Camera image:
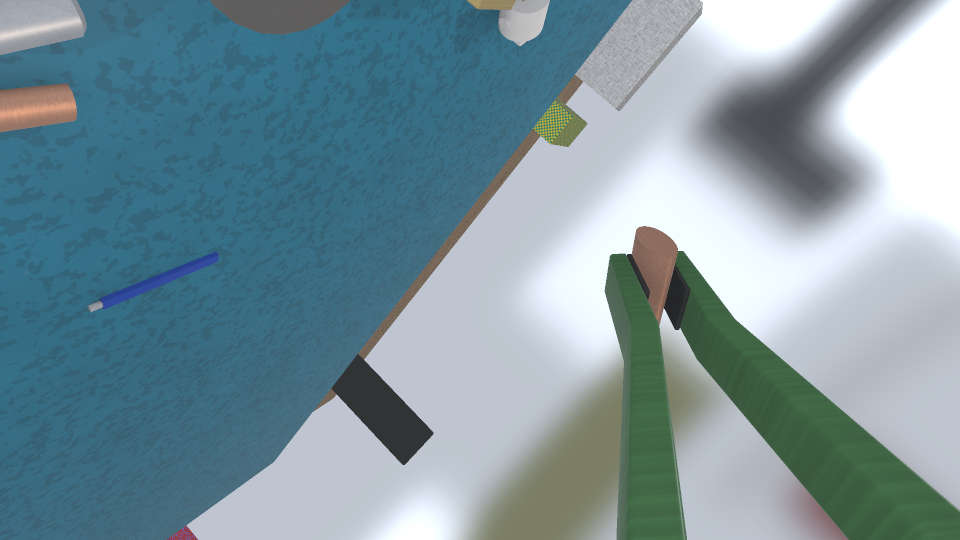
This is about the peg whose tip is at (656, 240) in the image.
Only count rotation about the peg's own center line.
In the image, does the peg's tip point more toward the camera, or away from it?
toward

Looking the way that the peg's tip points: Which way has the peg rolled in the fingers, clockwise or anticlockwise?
clockwise
